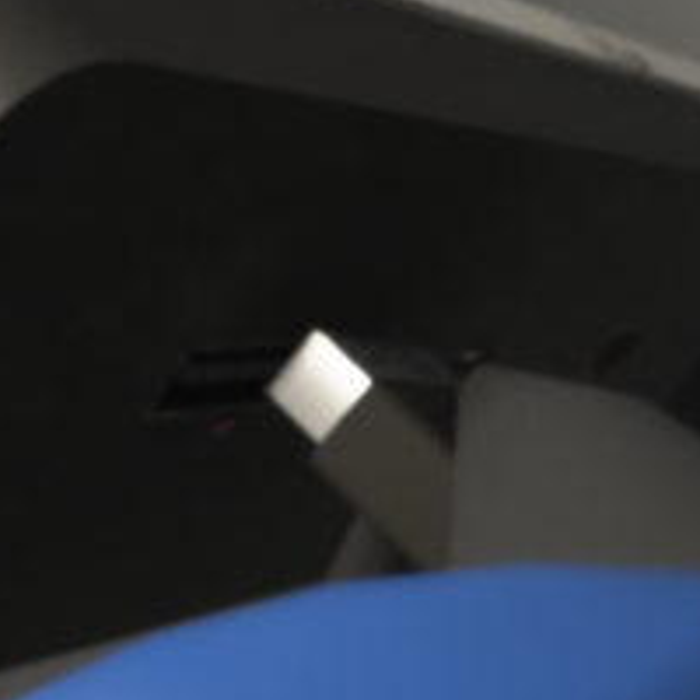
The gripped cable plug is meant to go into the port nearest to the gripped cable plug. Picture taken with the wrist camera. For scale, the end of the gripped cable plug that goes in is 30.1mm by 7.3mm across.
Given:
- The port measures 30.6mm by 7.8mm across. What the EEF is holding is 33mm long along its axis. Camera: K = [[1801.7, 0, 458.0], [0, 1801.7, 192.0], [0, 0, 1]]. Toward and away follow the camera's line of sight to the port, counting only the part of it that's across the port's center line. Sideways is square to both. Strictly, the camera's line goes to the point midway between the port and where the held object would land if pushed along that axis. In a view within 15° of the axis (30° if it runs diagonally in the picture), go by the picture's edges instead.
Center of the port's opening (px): (258, 375)
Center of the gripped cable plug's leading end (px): (352, 367)
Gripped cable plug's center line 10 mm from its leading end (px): (422, 434)
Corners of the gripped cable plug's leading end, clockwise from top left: (314, 330), (426, 348), (384, 400), (265, 390)
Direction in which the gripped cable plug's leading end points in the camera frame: [-0.71, -0.62, 0.34]
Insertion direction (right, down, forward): [-0.69, -0.62, 0.38]
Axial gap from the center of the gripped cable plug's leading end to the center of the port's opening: 5.8 mm
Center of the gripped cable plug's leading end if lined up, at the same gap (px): (296, 414)
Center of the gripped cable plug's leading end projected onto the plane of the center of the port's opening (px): (314, 330)

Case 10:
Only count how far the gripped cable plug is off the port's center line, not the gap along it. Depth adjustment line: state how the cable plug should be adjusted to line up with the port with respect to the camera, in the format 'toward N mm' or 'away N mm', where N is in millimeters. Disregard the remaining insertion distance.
toward 1.9 mm

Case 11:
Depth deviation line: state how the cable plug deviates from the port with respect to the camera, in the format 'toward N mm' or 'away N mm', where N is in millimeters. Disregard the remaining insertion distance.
away 1.9 mm

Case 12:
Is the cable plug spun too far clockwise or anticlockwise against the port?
clockwise

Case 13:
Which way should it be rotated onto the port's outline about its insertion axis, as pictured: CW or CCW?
CCW
